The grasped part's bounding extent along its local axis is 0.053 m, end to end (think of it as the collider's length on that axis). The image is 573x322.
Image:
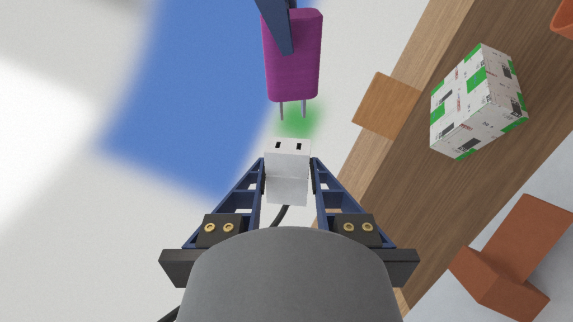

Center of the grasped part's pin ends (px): (292, 116)
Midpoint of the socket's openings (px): (288, 145)
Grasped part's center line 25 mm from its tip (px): (291, 75)
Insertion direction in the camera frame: [0.00, 0.82, 0.57]
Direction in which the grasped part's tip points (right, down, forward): [0.03, 0.70, 0.71]
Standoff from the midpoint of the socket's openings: 17.0 mm
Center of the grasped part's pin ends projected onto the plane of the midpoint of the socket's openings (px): (291, 142)
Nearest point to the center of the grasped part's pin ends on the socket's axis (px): (288, 119)
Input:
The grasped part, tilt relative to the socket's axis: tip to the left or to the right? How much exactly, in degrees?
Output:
2 deg right
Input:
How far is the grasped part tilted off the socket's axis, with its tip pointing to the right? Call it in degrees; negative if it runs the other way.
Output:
+2
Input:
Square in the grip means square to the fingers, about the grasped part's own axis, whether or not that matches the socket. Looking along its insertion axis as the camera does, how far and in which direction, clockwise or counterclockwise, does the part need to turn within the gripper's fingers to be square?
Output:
It needs to turn 15° clockwise in the fingers.
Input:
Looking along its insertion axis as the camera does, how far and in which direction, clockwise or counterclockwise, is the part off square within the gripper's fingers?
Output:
It's 15° counterclockwise off square in the fingers.
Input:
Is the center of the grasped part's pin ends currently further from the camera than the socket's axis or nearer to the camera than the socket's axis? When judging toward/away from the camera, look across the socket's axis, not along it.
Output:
Further
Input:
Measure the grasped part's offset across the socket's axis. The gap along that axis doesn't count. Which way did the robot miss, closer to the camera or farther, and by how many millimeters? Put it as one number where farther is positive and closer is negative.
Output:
+4.3 mm
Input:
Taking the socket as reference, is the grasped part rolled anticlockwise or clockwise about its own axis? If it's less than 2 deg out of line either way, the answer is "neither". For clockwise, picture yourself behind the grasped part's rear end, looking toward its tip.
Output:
Anticlockwise
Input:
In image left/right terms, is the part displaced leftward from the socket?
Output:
No
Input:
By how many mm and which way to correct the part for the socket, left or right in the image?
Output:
2.1 mm left
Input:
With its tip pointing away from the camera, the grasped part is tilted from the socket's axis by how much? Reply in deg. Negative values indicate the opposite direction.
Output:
+11
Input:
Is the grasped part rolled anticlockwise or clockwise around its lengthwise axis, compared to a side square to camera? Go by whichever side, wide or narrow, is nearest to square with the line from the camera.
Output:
Anticlockwise
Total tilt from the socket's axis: 11 deg
